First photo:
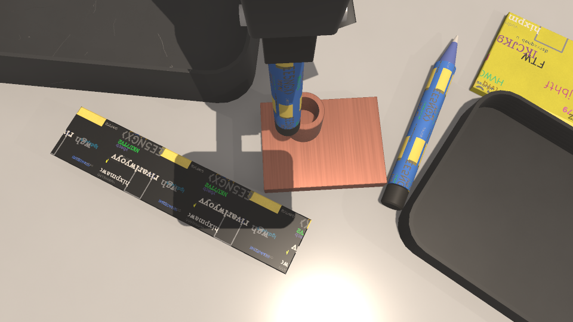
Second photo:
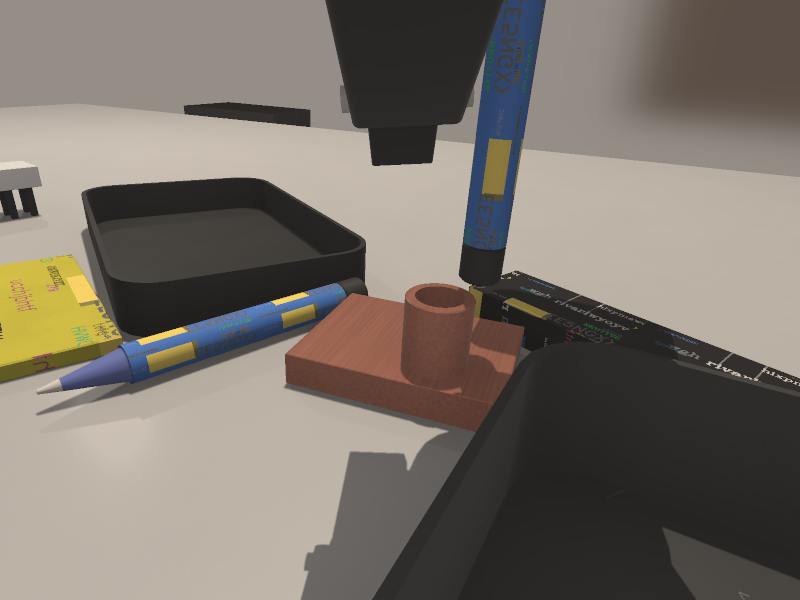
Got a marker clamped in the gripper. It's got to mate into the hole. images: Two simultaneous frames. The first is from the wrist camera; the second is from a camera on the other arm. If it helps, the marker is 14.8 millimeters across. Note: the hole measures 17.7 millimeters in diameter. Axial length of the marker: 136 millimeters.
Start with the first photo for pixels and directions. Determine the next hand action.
Shift the marker 9.7 mm to the right and 11.5 mm further from the camera. Then guide it straight in.

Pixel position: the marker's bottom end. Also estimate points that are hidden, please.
(287, 124)

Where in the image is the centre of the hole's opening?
(304, 110)

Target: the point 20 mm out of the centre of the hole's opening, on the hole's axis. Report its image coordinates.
(306, 97)

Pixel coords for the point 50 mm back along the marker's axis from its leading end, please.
(286, 89)

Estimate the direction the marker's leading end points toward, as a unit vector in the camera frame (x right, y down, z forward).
[0.01, 0.25, 0.97]

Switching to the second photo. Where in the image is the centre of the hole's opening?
(440, 296)

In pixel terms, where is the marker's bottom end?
(479, 279)

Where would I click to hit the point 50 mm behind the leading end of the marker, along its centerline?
(500, 131)

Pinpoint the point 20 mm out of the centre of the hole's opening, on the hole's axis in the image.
(445, 241)

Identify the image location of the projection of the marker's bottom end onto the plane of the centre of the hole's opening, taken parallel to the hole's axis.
(477, 291)

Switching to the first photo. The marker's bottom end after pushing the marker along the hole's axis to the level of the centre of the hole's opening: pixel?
(287, 127)

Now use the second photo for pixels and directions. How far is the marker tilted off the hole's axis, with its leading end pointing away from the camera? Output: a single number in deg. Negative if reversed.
0
